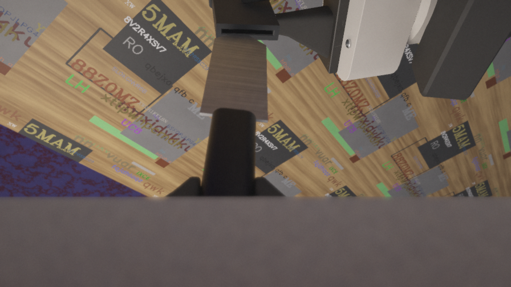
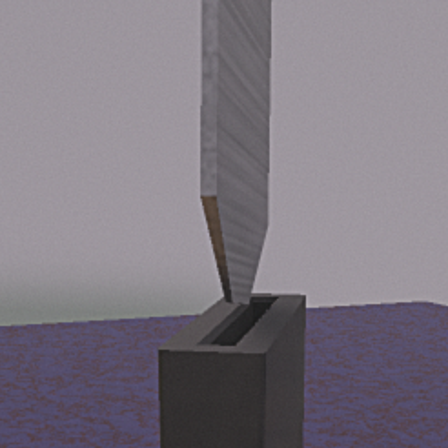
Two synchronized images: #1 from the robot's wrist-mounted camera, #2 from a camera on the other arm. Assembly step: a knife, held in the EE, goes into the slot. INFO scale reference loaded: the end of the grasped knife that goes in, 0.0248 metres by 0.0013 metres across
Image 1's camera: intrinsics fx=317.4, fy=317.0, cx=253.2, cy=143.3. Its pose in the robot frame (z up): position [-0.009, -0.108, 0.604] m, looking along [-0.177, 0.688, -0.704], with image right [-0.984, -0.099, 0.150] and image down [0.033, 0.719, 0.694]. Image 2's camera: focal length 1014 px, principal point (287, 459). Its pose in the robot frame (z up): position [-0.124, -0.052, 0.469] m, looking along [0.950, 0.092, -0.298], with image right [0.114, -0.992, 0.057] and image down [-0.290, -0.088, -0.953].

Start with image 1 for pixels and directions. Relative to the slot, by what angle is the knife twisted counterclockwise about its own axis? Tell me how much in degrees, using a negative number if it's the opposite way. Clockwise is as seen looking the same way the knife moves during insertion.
-2

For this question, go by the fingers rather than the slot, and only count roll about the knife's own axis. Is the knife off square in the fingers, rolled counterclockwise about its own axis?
No

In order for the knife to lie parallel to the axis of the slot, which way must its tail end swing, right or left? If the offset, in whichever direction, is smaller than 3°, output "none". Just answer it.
Right

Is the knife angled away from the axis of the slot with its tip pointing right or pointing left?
Right

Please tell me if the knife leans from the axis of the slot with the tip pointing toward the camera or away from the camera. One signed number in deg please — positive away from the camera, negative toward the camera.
2

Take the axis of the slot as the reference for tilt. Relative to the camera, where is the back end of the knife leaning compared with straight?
Toward the camera
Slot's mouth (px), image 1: (248, 32)
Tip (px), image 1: (241, 34)
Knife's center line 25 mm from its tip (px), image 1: (238, 62)
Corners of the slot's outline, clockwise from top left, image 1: (222, 29), (273, 31), (273, 34), (222, 33)
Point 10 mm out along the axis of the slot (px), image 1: (250, 42)
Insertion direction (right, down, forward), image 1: [-0.14, -0.72, 0.67]
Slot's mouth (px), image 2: (243, 317)
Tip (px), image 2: (237, 303)
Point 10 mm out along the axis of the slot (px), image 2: (244, 199)
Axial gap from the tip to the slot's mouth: 1 mm
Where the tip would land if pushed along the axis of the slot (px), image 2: (237, 311)
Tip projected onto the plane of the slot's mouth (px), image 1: (241, 34)
